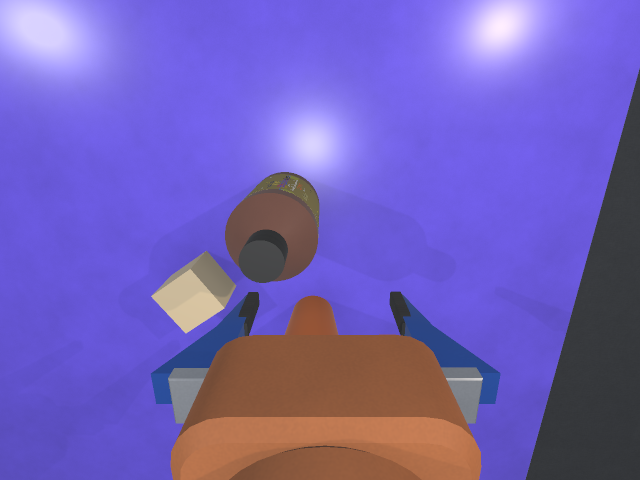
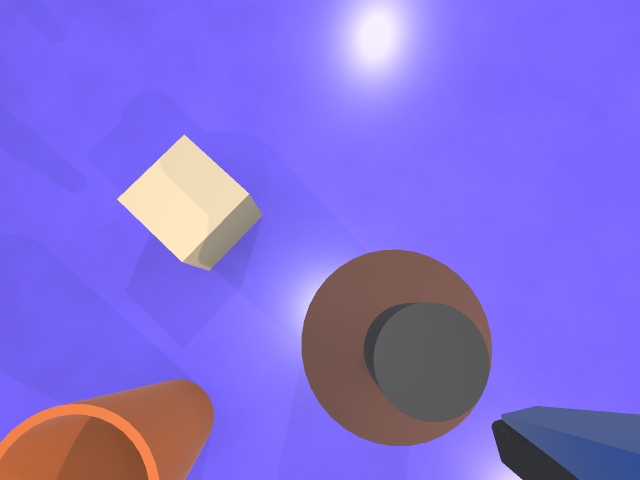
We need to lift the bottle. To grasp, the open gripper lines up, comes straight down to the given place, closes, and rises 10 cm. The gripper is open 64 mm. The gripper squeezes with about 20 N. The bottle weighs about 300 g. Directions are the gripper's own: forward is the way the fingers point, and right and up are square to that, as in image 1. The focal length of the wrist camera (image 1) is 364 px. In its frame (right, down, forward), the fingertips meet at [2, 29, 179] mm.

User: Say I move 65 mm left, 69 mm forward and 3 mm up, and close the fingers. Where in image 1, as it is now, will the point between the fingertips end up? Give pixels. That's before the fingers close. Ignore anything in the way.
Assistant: [226, 245]

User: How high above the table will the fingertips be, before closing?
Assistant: 124 mm

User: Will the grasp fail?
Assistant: Yes

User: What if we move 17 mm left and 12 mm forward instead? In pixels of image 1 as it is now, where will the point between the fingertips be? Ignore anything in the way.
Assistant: [291, 288]

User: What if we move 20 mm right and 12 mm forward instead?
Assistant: [362, 287]

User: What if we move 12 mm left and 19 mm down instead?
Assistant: [300, 331]

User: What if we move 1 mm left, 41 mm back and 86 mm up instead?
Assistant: [320, 109]
